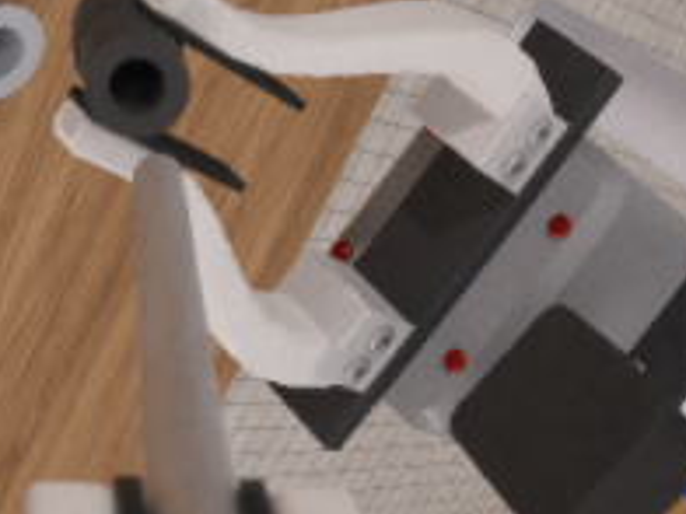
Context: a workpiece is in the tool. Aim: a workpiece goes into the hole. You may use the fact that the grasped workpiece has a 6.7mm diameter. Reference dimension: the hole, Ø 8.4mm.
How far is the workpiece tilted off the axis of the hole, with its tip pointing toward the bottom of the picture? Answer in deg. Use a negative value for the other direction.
-1
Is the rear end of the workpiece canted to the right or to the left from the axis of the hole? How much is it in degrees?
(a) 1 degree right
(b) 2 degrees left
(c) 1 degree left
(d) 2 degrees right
b
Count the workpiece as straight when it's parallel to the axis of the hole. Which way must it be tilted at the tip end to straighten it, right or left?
left
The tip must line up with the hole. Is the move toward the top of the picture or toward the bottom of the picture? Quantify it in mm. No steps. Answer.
9.0 mm up
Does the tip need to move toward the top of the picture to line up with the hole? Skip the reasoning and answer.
Yes
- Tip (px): (157, 178)
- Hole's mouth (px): (137, 86)
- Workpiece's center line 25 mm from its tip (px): (163, 233)
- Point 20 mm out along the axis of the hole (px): (144, 114)
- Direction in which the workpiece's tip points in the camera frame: [-0.02, -0.23, 0.97]
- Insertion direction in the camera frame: [-0.05, -0.22, 0.97]
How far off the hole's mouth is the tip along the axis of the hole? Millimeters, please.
Hard to tell from nearly end-on: about 9 to 31 mm. A side view would settle it.
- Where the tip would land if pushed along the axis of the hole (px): (150, 146)
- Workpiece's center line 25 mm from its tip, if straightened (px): (171, 231)
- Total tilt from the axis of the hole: 2 degrees
